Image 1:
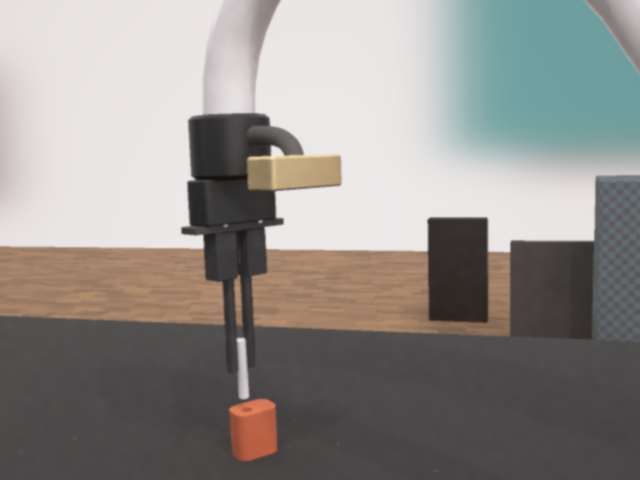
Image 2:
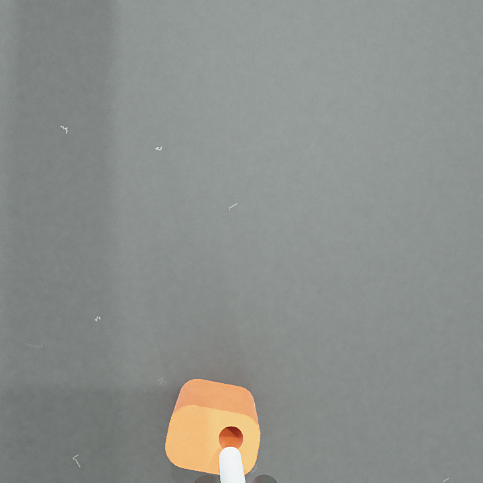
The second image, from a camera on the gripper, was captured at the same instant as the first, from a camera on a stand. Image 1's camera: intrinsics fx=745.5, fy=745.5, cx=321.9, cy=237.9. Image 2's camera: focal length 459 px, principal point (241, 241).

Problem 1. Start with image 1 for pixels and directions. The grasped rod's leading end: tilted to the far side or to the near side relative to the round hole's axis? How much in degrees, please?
2.9° to the far side

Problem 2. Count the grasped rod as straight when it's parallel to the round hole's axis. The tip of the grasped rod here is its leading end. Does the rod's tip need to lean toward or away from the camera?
It needs to lean toward the camera.

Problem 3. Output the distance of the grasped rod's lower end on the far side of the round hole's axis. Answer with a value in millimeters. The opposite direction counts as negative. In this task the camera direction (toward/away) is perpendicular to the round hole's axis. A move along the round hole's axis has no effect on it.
3

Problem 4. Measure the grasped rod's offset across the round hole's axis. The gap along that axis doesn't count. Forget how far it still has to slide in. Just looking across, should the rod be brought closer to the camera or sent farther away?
closer

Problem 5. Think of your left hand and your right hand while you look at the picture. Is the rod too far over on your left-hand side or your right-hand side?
It's too far over on the left-hand side.
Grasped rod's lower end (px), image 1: (244, 396)
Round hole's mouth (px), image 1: (246, 409)
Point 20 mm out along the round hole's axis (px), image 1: (245, 386)
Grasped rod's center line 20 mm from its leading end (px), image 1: (242, 373)
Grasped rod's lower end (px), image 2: (230, 457)
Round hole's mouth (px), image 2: (230, 438)
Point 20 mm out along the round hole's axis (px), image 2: (231, 461)
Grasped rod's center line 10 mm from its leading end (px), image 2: (231, 469)
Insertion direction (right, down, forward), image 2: [-0.03, 0.03, 1.00]
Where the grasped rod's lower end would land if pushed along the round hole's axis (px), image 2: (229, 446)
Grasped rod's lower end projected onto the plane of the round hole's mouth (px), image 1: (244, 408)

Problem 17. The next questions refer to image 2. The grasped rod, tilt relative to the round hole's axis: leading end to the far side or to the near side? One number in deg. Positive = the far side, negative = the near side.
2.0

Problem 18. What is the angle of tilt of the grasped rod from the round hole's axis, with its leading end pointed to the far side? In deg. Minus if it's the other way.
2.0
